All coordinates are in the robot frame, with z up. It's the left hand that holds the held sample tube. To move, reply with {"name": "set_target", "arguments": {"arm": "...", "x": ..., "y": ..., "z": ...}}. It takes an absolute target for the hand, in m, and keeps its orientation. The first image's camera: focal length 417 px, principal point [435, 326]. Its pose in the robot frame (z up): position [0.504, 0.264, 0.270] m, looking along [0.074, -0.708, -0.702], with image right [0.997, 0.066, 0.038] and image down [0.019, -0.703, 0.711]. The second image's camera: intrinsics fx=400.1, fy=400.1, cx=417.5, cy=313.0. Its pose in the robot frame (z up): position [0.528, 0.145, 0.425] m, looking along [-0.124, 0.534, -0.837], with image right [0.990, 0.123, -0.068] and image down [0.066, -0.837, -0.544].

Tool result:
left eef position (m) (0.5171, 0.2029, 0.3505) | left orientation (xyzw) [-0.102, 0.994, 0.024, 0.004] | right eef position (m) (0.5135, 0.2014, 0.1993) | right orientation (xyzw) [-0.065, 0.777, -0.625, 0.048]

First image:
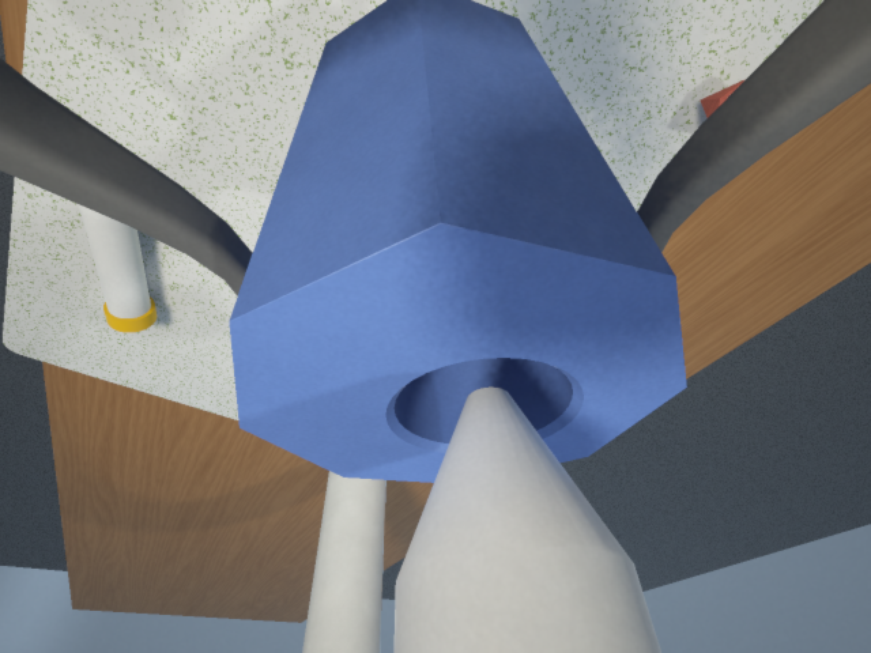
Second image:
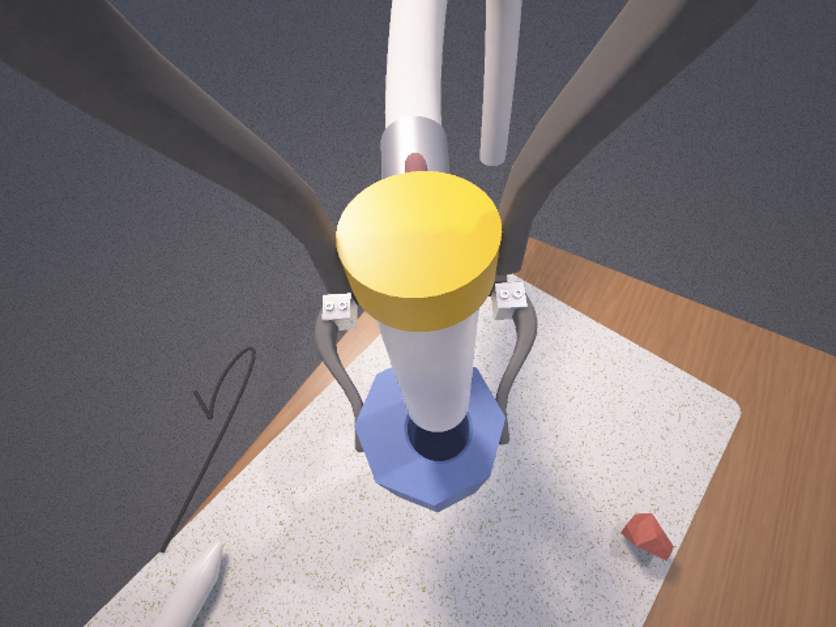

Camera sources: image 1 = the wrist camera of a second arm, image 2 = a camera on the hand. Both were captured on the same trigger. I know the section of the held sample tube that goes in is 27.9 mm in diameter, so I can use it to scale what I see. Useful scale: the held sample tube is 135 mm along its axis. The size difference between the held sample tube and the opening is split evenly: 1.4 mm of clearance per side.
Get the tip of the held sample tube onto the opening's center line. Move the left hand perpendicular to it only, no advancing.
{"name": "set_target", "arguments": {"arm": "left", "x": 0.5174, "y": 0.1972, "z": 0.3500}}
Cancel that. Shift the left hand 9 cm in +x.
{"name": "set_target", "arguments": {"arm": "left", "x": 0.6071, "y": 0.2029, "z": 0.3505}}
